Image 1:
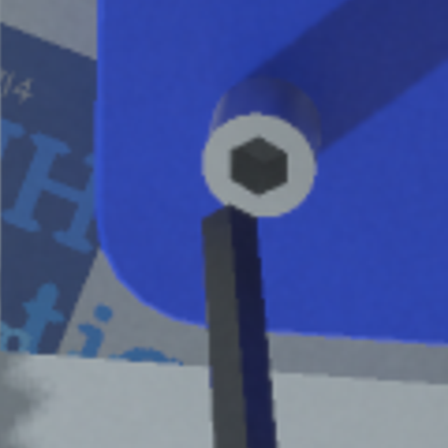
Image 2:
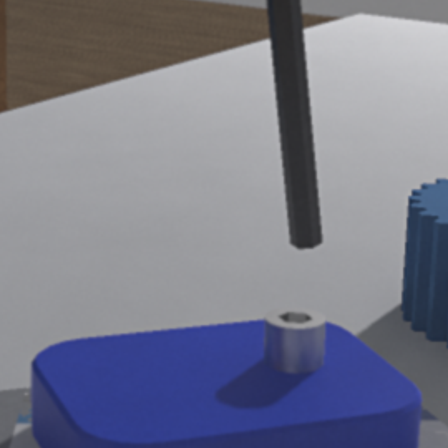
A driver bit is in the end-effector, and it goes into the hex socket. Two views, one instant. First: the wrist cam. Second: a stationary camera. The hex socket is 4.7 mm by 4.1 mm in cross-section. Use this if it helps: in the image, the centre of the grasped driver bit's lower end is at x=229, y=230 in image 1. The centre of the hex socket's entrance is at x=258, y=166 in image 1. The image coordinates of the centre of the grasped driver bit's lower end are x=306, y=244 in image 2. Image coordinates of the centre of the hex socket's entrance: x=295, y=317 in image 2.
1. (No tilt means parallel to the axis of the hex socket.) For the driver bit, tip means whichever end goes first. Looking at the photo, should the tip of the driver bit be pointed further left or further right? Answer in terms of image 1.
It should be pointed further right.
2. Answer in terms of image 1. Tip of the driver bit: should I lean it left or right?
Right.
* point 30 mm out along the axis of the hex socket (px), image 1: x=210, y=387
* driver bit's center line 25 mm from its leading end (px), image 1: x=244, y=431
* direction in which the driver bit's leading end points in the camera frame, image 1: [-0.01, -0.28, 0.96]
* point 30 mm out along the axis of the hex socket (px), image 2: x=306, y=92
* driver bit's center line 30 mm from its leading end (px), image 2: x=285, y=16
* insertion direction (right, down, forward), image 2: [-0.05, 0.96, 0.28]
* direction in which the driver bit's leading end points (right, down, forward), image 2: [0.08, 0.94, 0.33]
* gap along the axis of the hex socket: 10.0 mm
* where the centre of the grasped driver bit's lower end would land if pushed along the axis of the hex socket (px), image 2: x=303, y=317
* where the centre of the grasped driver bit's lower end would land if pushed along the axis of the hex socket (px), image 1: x=244, y=163
